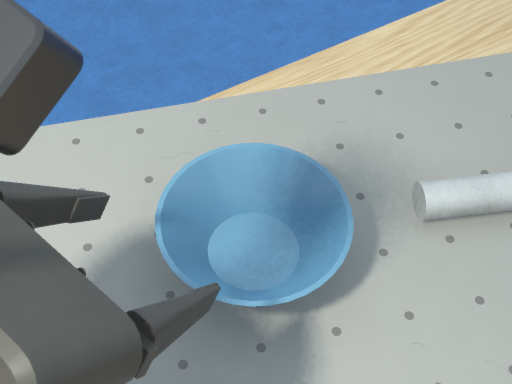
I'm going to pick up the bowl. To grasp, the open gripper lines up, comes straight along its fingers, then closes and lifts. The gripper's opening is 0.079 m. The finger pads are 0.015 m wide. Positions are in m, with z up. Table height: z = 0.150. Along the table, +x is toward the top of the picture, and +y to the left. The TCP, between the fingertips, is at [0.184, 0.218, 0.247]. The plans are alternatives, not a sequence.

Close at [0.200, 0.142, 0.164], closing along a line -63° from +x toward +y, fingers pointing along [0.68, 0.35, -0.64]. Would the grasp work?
No

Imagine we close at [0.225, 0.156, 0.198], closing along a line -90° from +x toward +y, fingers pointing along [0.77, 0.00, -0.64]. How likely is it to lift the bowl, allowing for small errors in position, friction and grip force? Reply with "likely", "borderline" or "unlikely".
unlikely

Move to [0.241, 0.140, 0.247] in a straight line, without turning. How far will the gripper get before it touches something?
All the way

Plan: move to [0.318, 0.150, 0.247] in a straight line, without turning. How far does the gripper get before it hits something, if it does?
All the way

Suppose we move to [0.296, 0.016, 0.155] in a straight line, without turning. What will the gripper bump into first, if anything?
The bowl

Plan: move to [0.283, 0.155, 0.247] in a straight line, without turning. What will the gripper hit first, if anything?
Nothing
